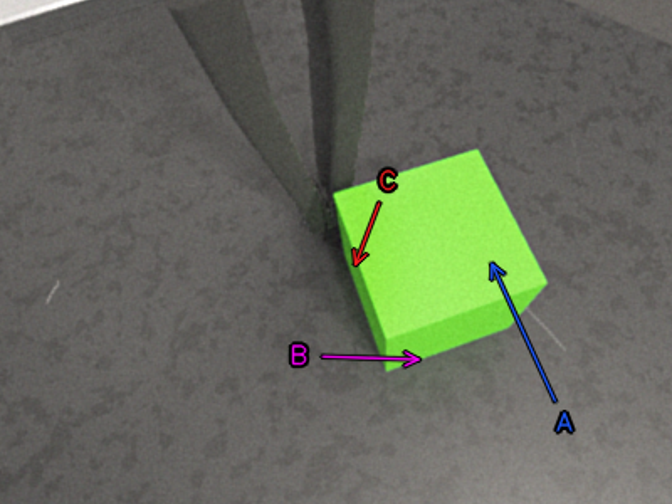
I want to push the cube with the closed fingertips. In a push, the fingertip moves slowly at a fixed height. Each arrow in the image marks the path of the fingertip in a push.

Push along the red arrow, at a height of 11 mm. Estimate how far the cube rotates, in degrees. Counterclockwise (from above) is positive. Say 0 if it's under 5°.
28
